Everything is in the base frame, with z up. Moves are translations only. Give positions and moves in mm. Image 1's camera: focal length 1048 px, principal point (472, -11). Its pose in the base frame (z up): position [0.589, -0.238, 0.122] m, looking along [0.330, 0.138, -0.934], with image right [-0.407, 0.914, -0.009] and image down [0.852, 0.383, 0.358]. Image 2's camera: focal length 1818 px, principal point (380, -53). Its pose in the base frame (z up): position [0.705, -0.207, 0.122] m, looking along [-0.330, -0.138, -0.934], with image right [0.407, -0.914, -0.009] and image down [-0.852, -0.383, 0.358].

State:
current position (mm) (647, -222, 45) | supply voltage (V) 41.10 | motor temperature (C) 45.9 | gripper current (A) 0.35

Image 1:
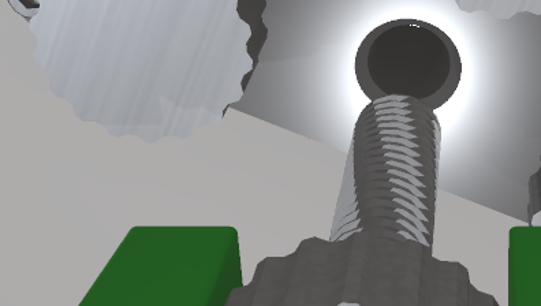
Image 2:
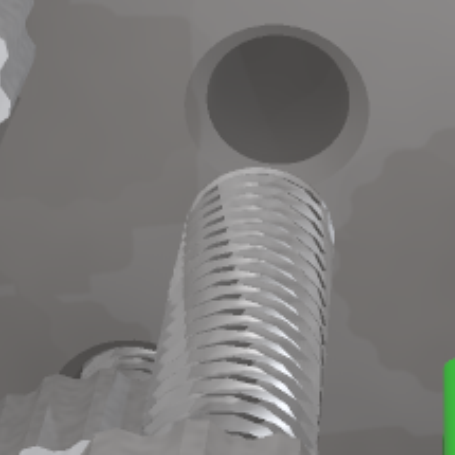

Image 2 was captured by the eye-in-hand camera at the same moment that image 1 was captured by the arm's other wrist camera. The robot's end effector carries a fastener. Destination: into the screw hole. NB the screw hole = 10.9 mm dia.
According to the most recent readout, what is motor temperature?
45.9 C

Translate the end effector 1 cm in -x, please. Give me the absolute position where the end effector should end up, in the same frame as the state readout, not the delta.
(637, -222, 45)

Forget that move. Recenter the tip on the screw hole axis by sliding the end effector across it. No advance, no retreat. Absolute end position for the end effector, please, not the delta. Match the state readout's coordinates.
(647, -222, 45)
